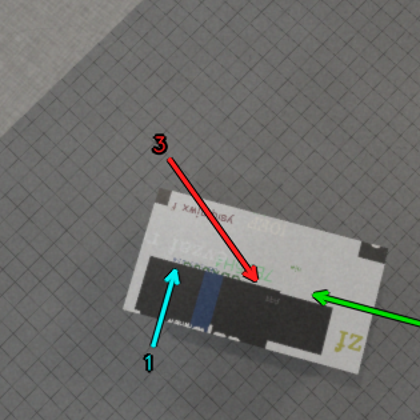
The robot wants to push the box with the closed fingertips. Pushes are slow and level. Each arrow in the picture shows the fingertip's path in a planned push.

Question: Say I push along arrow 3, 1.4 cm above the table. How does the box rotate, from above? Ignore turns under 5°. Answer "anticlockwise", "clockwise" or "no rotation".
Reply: anticlockwise
